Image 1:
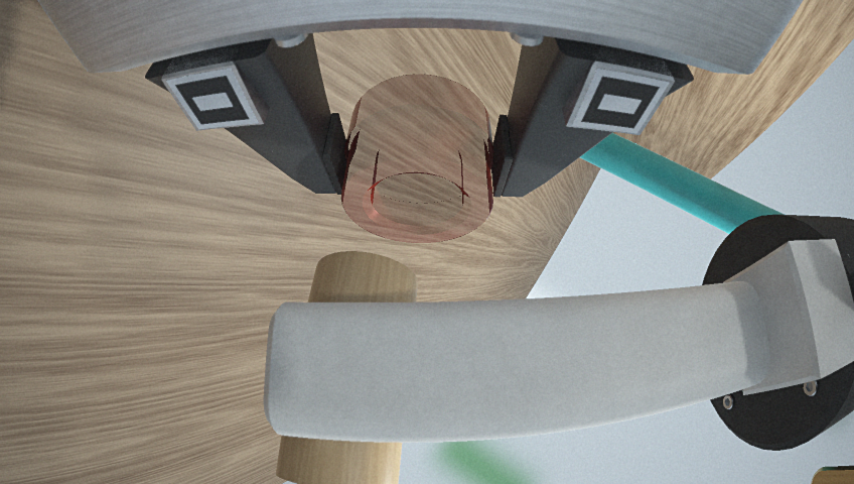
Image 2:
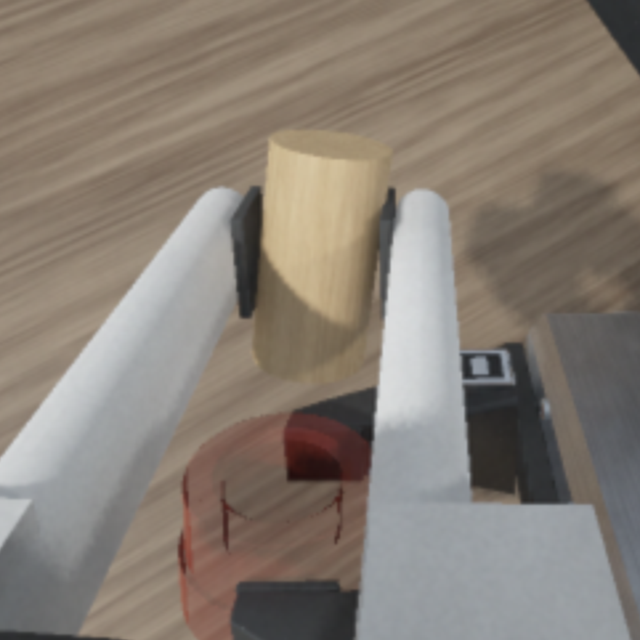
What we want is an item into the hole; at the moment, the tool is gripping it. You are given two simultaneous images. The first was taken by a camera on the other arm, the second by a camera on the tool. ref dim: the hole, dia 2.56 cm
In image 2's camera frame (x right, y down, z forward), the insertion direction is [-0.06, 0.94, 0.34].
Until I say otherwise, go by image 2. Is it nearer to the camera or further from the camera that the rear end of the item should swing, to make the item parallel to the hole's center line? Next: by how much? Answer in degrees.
2° nearer

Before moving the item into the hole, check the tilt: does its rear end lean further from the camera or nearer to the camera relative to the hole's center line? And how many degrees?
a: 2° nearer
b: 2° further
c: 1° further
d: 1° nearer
b

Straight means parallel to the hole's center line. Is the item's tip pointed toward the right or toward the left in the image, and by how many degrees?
Toward the left, 5°

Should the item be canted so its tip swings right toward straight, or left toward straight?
Right

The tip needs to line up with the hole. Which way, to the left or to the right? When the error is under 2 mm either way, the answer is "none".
left

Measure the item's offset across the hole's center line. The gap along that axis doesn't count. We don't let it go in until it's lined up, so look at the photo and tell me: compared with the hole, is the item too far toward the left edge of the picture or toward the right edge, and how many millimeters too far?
Toward the right edge, 5 mm

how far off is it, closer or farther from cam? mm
farther, 10 mm

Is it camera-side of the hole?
No.

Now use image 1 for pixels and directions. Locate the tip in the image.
(366, 278)

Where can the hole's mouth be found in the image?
(416, 207)

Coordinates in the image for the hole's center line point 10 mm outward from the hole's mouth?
(415, 240)

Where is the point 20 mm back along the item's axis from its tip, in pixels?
(353, 360)

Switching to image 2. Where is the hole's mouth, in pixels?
(283, 471)

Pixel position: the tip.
(308, 353)

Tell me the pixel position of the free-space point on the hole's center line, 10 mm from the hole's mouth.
(283, 432)

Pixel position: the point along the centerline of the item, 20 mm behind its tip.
(318, 269)

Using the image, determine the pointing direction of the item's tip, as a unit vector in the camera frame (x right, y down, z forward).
[-0.14, 0.95, 0.28]

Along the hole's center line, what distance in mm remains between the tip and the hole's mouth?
22 mm

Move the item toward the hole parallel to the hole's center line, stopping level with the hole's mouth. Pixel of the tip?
(307, 438)

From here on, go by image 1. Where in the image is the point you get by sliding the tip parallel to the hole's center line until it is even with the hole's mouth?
(375, 199)

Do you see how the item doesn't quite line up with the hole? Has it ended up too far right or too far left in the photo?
It's ended up too far left.
